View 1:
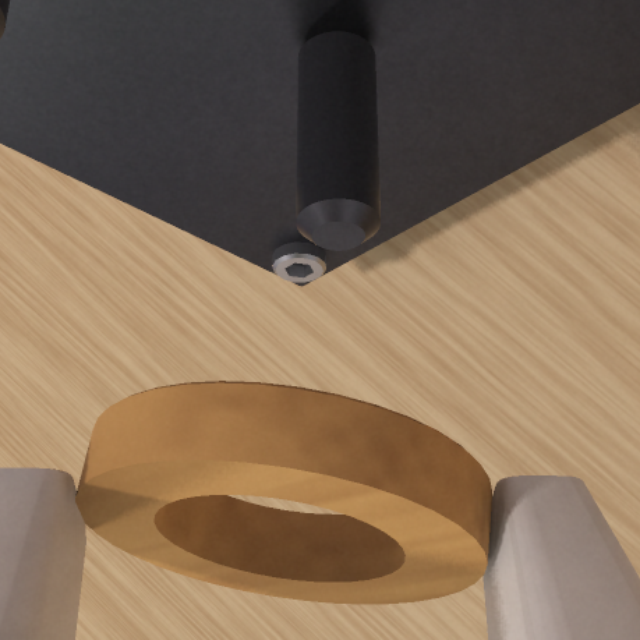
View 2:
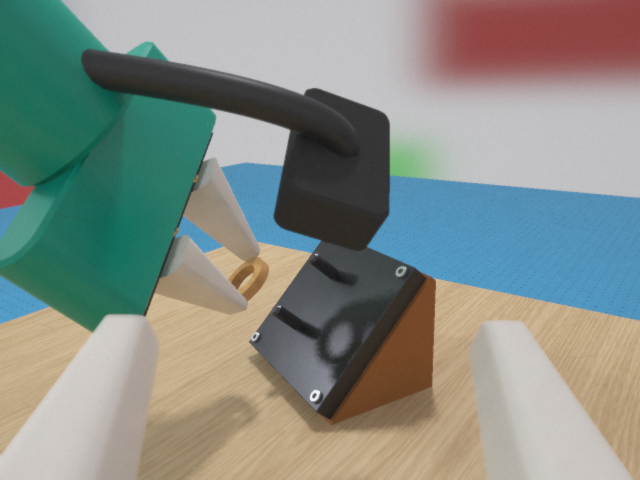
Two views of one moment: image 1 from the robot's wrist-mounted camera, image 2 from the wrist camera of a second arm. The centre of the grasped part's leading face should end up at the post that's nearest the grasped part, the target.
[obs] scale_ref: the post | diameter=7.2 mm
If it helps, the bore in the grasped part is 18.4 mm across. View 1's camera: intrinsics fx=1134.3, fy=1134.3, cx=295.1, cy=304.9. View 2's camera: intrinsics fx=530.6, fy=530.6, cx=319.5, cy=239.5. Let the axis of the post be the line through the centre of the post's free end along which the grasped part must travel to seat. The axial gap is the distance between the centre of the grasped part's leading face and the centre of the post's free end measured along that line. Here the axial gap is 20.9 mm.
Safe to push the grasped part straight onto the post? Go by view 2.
No. Tilt the grasped part's rear end 6° down in the image and 5° toward the camera, pivoting on its leading end. Then slide it straight on.
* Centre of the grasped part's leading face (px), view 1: [290, 469]
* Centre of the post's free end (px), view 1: [338, 236]
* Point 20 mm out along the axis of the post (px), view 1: [340, 459]
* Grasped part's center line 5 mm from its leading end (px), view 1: [280, 533]
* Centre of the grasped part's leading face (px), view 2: [248, 284]
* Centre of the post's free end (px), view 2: [274, 308]
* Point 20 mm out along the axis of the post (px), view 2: [248, 291]
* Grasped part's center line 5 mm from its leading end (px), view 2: [242, 279]
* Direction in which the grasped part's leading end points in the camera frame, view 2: [0.63, 0.64, 0.44]
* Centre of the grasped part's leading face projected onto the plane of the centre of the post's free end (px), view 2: [275, 303]
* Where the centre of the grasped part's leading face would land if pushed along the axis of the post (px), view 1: [293, 235]
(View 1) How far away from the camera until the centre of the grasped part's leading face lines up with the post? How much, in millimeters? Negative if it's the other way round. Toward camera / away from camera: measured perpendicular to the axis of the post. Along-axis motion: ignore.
0.2
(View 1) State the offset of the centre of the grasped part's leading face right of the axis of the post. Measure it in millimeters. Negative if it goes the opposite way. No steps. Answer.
-3.8
